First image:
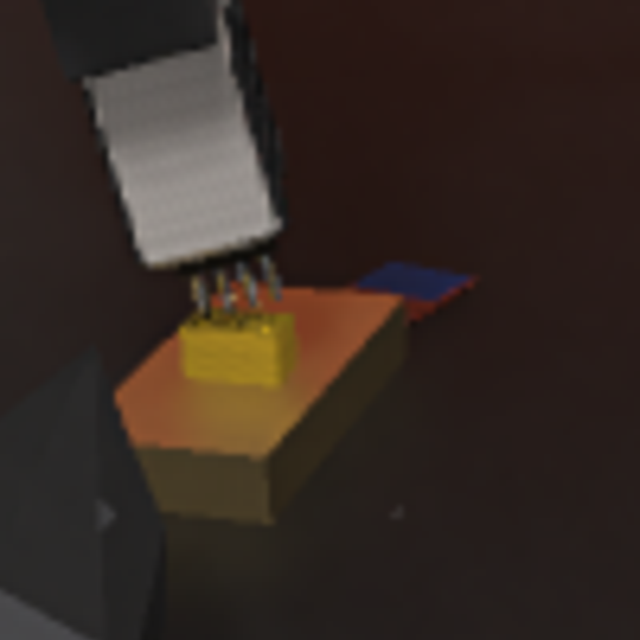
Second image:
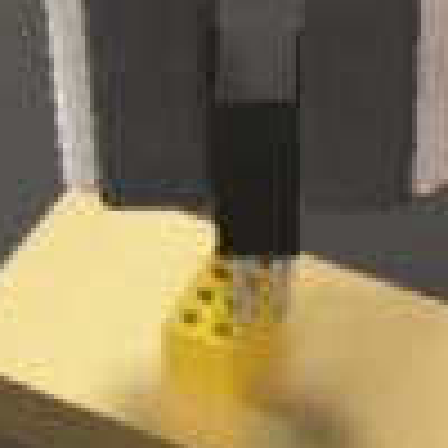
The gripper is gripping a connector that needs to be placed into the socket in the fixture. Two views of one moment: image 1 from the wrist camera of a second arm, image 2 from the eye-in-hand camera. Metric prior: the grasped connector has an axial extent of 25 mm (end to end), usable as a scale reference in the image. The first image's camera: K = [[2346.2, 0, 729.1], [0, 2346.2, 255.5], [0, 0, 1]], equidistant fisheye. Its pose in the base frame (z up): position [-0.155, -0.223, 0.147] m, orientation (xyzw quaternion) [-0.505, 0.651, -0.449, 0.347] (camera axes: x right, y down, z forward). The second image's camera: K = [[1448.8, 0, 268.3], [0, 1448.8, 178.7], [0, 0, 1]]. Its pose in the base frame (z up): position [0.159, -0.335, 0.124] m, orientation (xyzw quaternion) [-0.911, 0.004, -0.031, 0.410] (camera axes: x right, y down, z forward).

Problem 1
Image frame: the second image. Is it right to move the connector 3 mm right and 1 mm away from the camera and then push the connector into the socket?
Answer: No. That move goes the wrong way. Tilt the connector's rear end 4.3° right and 11.5° toward the camera, pivoting on its bottom. Twist it 22.6° clockwise, as seen from its rear end. Move the connector 3 mm left and 1 mm away from the camera. Then push it straight in.

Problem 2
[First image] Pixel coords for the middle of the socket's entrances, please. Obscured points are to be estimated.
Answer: [237, 321]

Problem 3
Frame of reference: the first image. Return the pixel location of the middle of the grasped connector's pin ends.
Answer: [242, 303]

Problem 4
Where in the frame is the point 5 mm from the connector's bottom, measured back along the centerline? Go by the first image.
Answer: [233, 273]

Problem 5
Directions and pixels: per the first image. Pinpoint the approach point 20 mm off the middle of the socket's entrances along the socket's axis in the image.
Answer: [226, 191]

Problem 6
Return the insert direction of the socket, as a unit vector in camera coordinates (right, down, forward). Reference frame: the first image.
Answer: [0.00, 0.93, 0.36]

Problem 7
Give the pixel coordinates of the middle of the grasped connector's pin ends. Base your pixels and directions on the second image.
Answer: [261, 286]

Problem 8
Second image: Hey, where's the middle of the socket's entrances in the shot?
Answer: [229, 288]

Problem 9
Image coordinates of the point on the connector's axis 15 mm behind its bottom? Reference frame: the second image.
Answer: [258, 156]

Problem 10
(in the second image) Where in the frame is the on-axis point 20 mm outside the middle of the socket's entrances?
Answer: [237, 137]

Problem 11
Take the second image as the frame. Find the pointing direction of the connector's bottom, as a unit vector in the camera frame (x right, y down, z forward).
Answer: [0.02, 0.87, 0.50]

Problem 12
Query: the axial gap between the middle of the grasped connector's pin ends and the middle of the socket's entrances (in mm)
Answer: 1

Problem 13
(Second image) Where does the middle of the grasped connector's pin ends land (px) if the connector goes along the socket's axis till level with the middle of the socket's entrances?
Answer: [260, 296]

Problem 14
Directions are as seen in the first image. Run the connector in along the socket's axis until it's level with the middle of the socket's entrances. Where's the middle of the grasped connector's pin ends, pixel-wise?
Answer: [243, 312]
